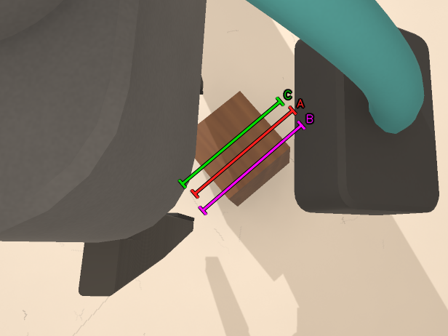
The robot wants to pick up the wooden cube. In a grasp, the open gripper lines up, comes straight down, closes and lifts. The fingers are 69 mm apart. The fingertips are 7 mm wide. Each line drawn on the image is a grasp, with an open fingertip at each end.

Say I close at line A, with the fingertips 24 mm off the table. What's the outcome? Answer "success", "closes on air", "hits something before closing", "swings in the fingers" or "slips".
success
